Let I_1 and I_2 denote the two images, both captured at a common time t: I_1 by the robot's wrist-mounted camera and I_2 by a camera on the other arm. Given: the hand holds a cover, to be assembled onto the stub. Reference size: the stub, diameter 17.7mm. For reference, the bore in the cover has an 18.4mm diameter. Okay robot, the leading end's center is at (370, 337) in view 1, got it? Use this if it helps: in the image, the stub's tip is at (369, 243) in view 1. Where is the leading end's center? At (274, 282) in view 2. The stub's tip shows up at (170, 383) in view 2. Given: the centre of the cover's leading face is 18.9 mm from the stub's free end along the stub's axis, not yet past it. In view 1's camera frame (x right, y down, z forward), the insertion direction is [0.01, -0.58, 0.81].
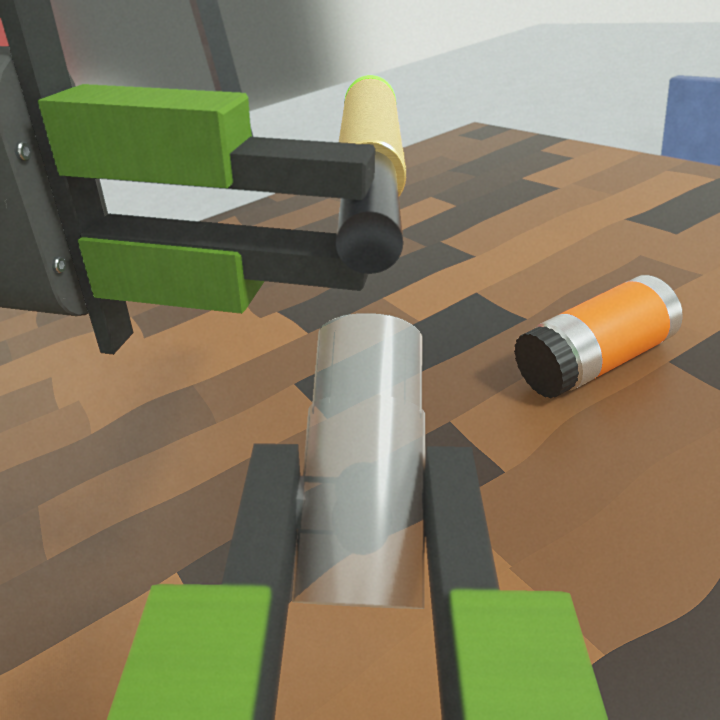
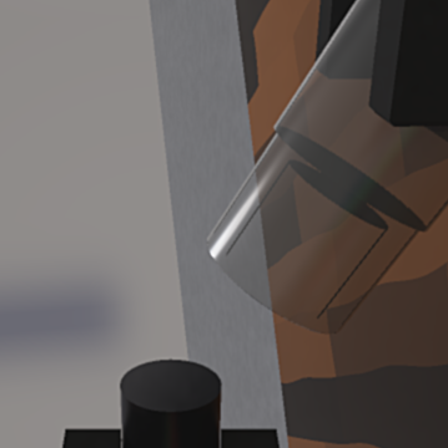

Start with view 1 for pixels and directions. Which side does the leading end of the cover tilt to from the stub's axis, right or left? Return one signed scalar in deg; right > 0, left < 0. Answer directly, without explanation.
2
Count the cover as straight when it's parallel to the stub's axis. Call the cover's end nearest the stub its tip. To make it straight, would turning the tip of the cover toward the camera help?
No
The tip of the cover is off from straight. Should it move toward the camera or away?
away
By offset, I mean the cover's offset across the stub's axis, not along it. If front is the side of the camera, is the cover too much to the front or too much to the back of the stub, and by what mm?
Too much to the back, 16.8 mm.
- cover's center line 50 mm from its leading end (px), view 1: (360, 542)
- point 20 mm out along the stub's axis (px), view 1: (369, 280)
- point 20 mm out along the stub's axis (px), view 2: (170, 277)
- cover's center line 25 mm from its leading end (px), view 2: (369, 151)
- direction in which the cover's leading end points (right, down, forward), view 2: [-0.51, 0.76, 0.41]
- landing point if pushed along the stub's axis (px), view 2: (267, 382)
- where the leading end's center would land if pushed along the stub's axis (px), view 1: (370, 299)
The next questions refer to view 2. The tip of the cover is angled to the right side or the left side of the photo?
It is angled to the left side.
